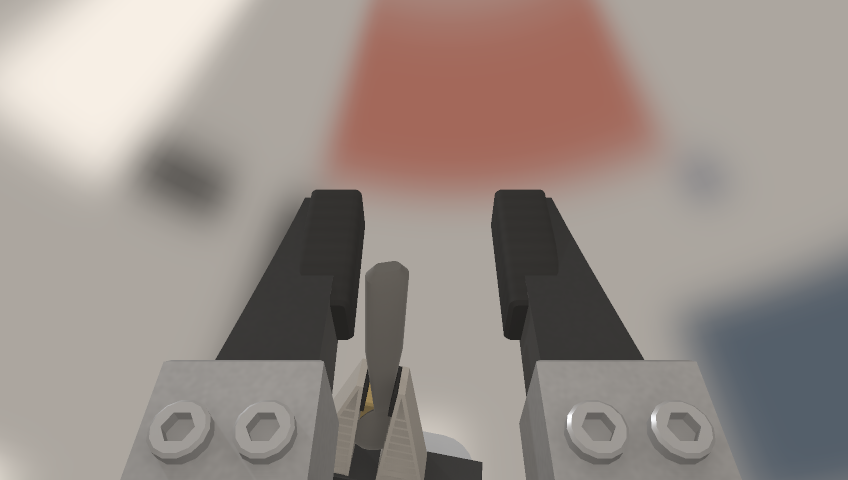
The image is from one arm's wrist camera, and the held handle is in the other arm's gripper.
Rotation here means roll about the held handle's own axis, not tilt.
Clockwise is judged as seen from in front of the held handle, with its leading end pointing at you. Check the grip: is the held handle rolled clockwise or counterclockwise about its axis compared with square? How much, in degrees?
22° counterclockwise
